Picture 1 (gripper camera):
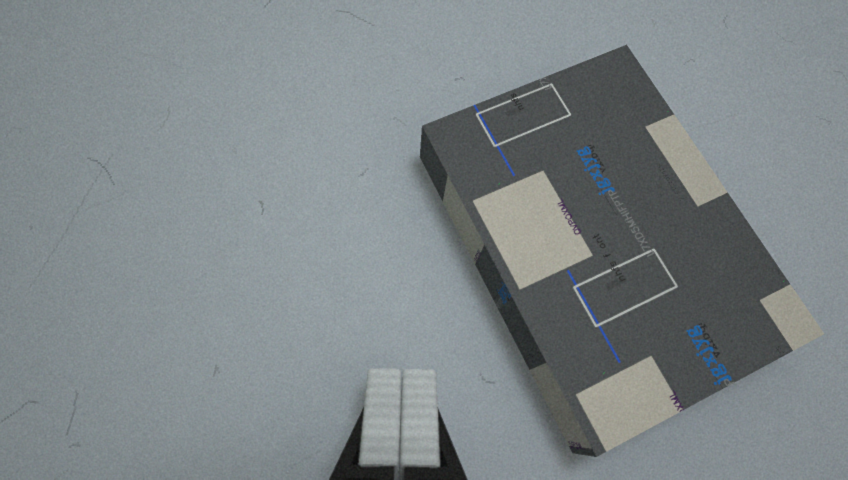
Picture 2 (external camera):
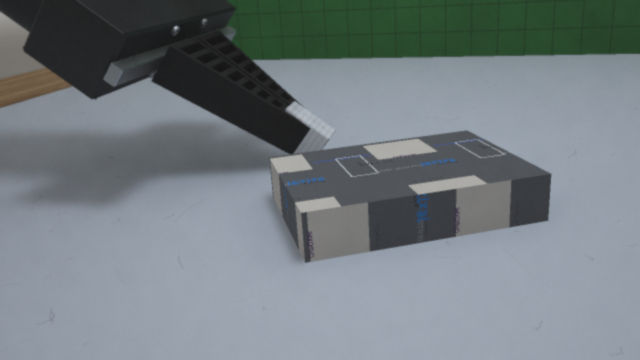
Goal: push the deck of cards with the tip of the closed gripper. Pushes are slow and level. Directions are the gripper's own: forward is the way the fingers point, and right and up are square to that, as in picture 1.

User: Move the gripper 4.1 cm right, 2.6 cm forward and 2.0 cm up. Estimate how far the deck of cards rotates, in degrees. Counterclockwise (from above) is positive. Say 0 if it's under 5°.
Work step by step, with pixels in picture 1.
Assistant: The push goes from [401, 395] to [552, 275].
In picture 1, it goes mostly right.
The center of mass is at [601, 236].
The push's line passes through the center of mass.
Pushing right, through the center of mass, slides it with almost no turn.
Answer: 0

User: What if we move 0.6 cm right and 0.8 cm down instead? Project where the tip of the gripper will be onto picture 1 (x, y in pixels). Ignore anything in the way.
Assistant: [425, 415]
